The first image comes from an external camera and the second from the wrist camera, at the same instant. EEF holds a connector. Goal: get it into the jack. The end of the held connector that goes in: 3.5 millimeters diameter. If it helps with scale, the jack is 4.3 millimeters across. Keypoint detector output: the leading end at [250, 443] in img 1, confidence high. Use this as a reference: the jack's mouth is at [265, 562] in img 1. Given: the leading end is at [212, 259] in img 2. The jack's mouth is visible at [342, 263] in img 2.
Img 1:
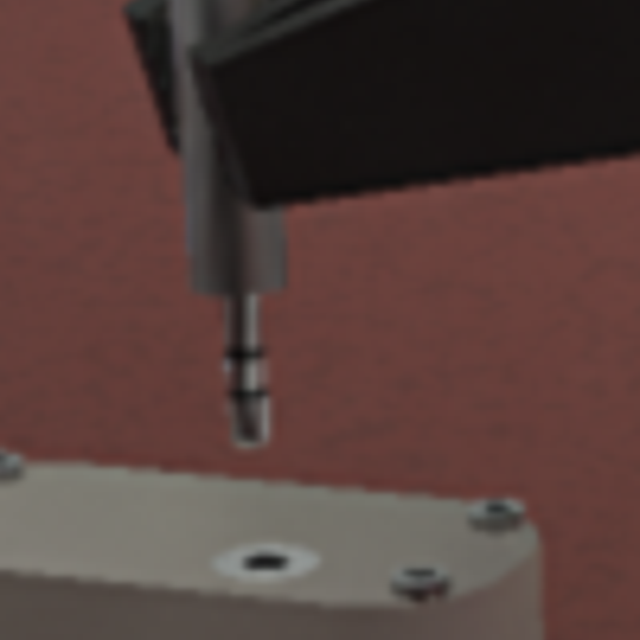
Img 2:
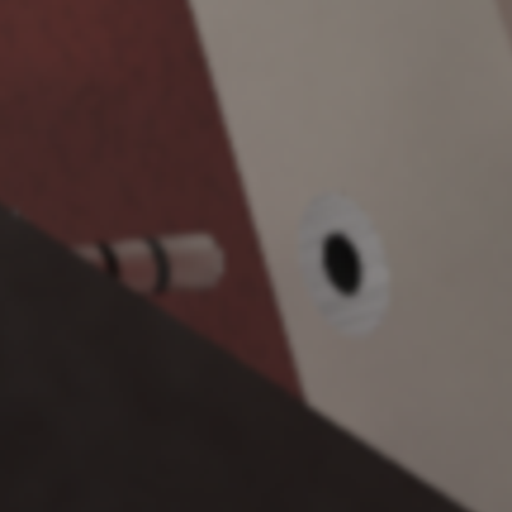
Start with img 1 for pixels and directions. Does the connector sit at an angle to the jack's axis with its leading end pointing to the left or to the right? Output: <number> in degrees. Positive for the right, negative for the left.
+1
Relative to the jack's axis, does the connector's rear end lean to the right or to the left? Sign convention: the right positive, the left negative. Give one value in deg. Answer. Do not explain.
-1
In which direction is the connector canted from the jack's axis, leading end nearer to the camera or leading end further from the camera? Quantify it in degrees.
nearer, 2 deg
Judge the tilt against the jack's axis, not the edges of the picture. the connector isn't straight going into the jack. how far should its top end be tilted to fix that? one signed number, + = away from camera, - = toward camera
-2°
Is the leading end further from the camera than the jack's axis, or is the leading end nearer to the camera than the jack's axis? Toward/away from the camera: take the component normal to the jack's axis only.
further
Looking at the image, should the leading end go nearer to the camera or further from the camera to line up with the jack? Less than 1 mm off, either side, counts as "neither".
nearer
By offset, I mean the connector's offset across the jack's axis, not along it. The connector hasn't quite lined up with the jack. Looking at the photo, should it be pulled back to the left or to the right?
It should be pulled back to the right.
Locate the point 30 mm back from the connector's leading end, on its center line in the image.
[227, 104]
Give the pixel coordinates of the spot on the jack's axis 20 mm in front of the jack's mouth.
[255, 338]
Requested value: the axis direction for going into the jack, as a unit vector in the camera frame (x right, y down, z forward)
[0.05, 1.00, 0.08]
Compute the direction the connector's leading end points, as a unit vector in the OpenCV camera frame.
[0.07, 1.00, 0.04]
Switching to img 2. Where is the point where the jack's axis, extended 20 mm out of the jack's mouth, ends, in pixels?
[74, 307]
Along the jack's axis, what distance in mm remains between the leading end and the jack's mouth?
10 mm
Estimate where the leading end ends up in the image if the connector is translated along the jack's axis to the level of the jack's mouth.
[345, 238]
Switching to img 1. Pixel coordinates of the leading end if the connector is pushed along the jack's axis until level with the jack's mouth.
[255, 557]
